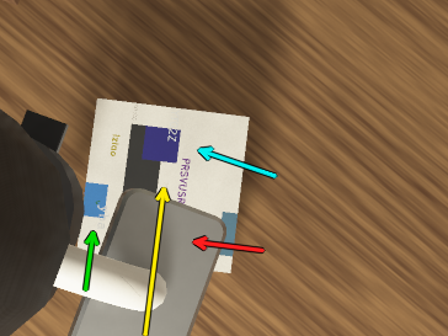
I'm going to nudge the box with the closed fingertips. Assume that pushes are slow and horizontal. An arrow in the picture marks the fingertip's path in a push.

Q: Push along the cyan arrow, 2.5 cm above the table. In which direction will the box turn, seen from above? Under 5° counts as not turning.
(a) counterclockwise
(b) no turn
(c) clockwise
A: a
